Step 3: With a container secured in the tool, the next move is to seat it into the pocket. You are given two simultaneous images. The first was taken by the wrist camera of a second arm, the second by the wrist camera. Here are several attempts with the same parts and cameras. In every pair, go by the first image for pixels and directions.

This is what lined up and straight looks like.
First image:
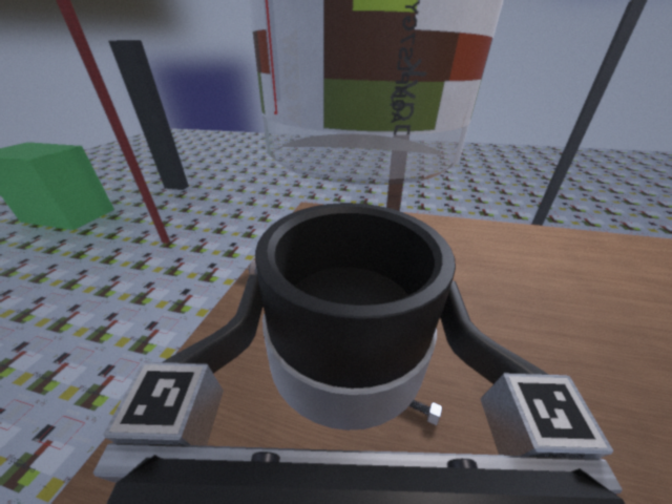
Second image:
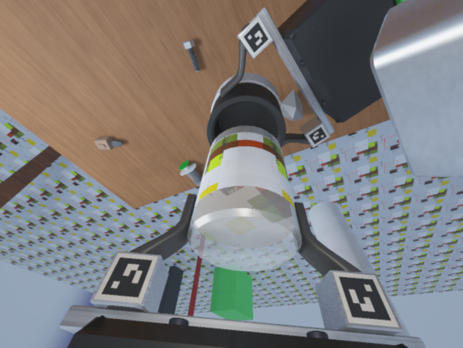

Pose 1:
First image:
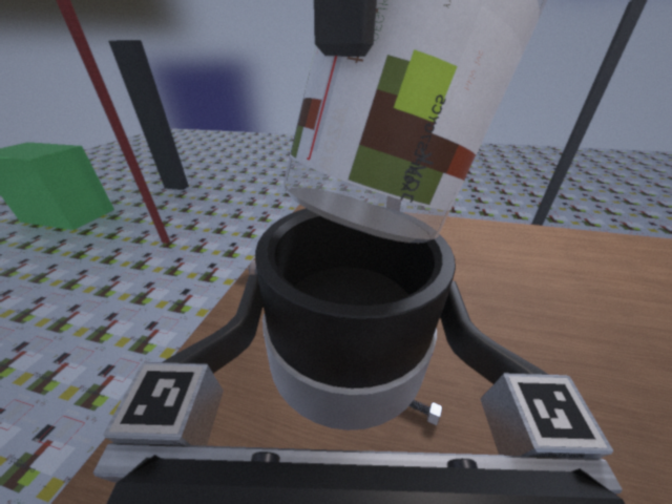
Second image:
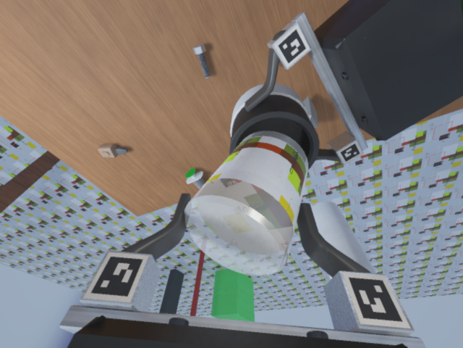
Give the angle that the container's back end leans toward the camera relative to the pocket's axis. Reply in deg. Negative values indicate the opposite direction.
-15.0
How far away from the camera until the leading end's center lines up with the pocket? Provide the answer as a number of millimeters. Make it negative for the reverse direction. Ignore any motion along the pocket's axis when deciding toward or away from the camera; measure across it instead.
-2.9
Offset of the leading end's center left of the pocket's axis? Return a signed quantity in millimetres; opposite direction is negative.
-0.9
